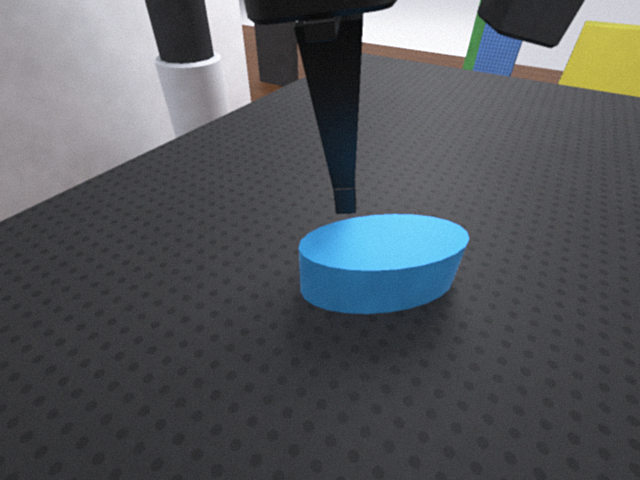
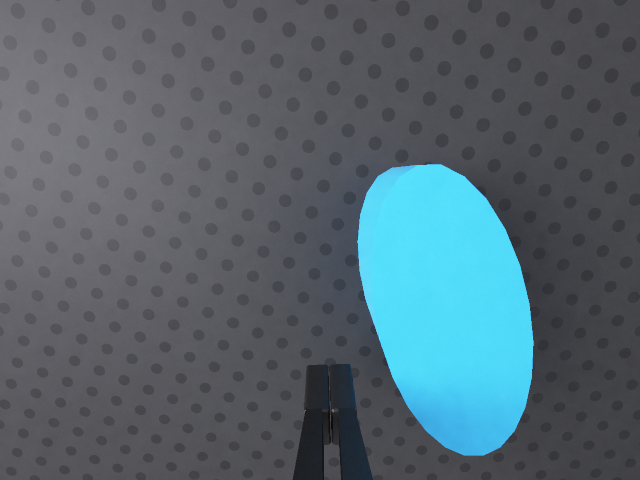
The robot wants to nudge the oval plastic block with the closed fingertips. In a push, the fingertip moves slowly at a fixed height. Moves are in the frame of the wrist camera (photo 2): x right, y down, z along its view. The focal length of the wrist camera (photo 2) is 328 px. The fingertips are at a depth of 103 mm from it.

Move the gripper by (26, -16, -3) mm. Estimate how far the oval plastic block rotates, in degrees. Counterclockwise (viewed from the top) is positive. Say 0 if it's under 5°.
0
